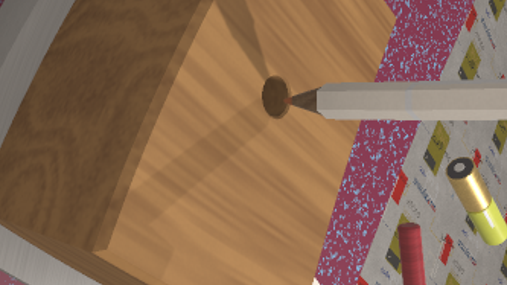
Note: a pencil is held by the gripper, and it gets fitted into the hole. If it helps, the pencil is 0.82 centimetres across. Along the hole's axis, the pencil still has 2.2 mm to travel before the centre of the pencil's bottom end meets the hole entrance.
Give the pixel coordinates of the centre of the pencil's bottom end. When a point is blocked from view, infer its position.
(284, 100)
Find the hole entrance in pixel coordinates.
(277, 96)
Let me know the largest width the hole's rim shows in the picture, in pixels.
41 px
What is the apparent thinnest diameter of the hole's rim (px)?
26 px
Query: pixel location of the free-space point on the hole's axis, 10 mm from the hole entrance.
(307, 97)
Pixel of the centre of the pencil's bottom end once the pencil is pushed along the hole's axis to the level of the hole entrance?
(278, 100)
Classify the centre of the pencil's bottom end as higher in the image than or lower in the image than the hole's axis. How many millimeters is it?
lower, 1.0 mm
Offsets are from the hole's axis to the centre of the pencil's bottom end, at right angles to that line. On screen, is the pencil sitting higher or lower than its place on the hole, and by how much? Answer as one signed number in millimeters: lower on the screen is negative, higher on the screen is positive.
-1.0 mm
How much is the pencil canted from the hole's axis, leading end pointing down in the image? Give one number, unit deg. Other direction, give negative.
1.4
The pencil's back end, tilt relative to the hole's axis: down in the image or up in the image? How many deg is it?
up, 1.4°
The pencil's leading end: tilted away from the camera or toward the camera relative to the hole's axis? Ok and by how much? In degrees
away, 1.6°
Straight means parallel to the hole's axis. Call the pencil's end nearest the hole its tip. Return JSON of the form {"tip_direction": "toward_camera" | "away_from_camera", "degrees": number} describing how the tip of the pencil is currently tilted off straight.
{"tip_direction": "away_from_camera", "degrees": 1.6}
